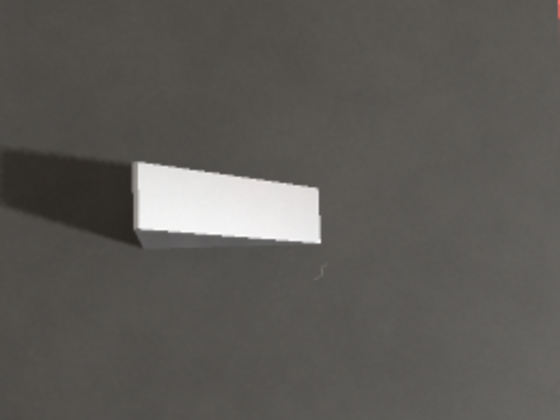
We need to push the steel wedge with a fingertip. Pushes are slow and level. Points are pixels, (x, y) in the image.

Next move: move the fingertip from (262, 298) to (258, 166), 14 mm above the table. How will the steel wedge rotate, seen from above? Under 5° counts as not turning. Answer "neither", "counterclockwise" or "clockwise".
counterclockwise
